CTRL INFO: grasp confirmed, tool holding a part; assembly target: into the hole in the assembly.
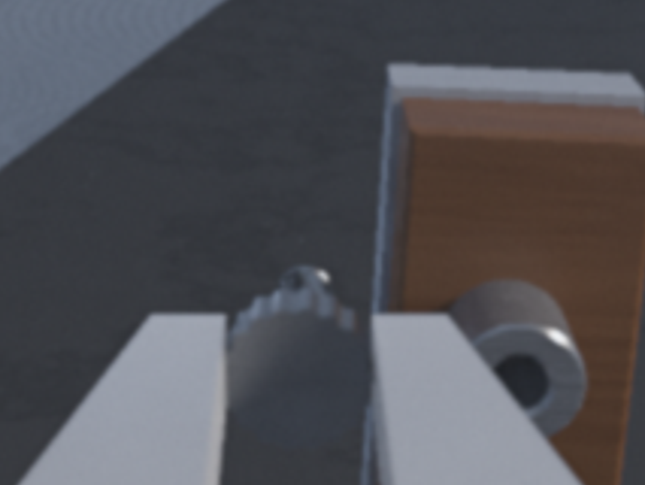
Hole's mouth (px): [519, 386]
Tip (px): [304, 291]
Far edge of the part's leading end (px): [308, 316]
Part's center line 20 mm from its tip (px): [297, 369]
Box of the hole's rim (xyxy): [487, 358, 550, 414]
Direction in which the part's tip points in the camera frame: [0.09, -0.25, 0.97]

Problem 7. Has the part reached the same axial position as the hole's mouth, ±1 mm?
No
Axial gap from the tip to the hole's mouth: 10.4 mm
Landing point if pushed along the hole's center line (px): [303, 254]

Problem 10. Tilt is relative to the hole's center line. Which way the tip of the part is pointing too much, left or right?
It points too much to the right.

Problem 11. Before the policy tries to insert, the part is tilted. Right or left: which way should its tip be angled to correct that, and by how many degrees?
Left, 2 degrees

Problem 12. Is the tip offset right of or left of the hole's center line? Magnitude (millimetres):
Left, 21.7 mm

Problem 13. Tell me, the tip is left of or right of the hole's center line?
Left

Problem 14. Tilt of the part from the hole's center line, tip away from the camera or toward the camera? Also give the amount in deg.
Away, 2°

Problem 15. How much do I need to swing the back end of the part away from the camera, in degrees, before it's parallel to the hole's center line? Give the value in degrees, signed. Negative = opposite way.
2

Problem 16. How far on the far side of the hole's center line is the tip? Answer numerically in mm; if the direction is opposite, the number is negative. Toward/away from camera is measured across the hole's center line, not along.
-20.5

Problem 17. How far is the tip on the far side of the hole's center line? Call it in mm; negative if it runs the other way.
-20.5
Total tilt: 3°
